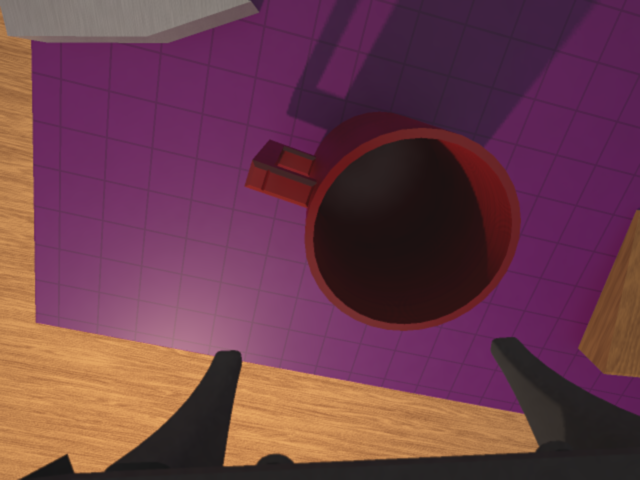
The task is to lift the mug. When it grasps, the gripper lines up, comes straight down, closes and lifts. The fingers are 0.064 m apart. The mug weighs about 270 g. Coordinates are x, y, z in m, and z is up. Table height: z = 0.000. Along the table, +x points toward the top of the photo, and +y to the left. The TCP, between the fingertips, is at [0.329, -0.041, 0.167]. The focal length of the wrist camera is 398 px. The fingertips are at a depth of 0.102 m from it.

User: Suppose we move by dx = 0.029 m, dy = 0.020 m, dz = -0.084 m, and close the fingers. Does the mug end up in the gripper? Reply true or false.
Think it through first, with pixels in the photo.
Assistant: Open fingertips: [223, 177] and [373, 170]
Their height above the table: 0.083 m
Way in: clear.
The fingers overlap it by 0.018 m from their tips.
Width at the pads: 0.042 m
Once gripped, the pads press on it about 5° from head-on.
Weight: about 270 g
Center of mass: [377, 197], 0.046 m horizontally from the middle of where it's gripped
The pads can hold that.
Answer: true
